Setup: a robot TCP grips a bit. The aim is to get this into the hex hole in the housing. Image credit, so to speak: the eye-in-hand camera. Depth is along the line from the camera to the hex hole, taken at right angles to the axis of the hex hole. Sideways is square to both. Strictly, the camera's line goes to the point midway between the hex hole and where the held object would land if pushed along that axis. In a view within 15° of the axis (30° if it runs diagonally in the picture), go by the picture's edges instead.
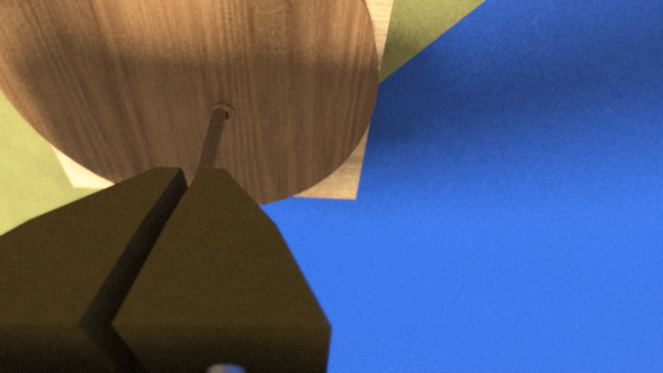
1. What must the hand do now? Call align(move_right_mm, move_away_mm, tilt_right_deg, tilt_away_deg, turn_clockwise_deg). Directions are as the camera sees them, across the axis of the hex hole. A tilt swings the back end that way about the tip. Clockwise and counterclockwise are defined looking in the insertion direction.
align(1.0, 3.6, -1, 3, 2)
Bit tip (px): (219, 112)
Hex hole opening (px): (222, 114)
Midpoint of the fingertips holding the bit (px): (198, 191)
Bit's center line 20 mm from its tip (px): (209, 156)
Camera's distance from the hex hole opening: 13.8 cm
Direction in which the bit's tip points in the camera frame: [-0.05, -0.71, 0.71]
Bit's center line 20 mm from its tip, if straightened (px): (206, 158)
